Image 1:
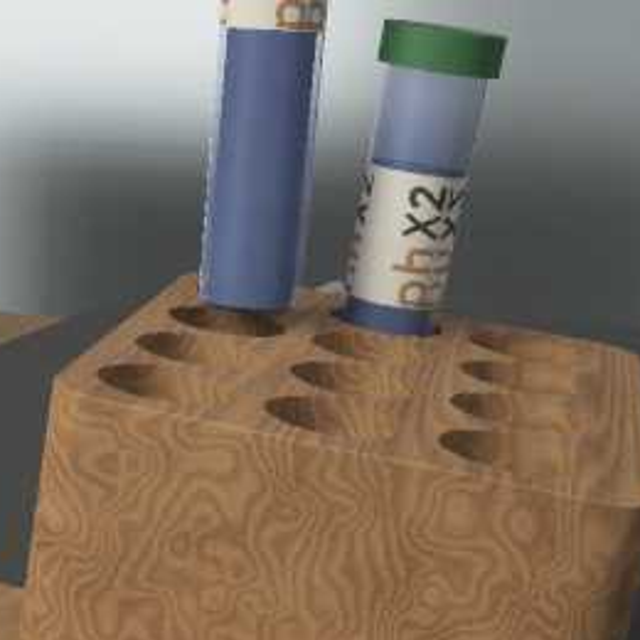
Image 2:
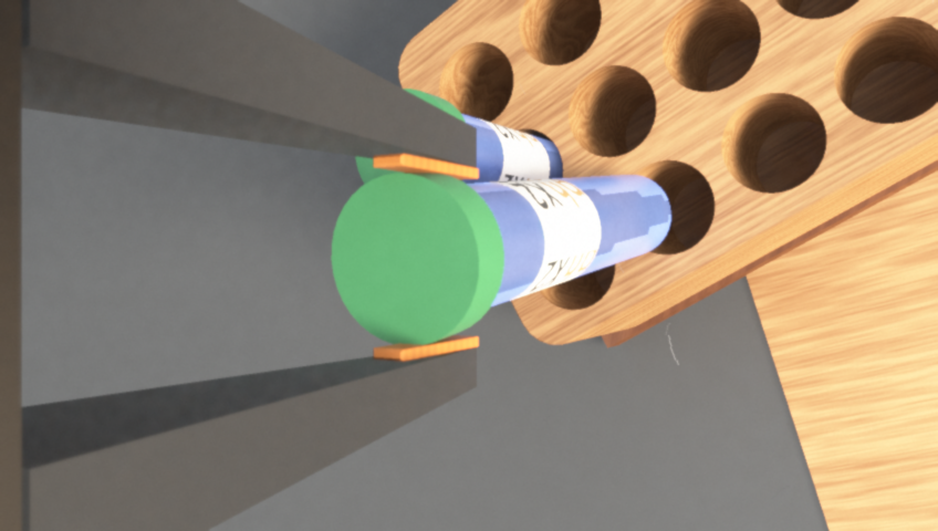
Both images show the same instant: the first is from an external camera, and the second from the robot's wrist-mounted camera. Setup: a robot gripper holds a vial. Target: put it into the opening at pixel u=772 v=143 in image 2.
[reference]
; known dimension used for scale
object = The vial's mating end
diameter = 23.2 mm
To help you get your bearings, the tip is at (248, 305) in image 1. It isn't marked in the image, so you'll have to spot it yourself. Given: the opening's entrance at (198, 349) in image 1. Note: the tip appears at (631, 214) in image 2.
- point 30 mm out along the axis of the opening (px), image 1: (222, 206)
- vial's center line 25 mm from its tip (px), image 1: (258, 195)
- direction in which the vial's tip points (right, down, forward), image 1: [-0.05, 0.95, 0.30]
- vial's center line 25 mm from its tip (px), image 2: (603, 220)
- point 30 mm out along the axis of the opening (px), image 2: (752, 127)
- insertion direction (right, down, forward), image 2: [0.47, 0.00, 0.88]
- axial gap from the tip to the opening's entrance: 3 mm
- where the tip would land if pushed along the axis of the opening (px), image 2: (634, 215)
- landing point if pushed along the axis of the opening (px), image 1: (246, 316)
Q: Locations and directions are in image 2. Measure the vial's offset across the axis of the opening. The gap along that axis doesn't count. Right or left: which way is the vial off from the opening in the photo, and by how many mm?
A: Left, 38 mm
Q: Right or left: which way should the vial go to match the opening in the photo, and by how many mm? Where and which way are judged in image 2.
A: Right, 38 mm
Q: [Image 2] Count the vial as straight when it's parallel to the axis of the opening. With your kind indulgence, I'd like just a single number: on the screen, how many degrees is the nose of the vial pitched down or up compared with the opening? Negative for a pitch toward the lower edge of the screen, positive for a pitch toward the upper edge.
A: +6°
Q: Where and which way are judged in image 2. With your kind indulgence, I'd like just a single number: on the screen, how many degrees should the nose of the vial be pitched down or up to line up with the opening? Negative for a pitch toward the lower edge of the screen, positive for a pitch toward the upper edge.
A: -6°
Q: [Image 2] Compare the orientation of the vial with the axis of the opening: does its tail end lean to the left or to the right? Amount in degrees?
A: 0°
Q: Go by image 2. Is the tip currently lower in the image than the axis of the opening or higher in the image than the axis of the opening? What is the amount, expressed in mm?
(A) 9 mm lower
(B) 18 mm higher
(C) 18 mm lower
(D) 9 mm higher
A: C
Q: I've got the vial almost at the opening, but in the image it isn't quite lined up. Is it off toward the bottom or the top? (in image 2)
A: bottom
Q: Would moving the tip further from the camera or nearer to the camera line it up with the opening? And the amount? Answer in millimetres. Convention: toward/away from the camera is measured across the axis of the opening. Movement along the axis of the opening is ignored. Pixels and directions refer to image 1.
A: 41 mm nearer
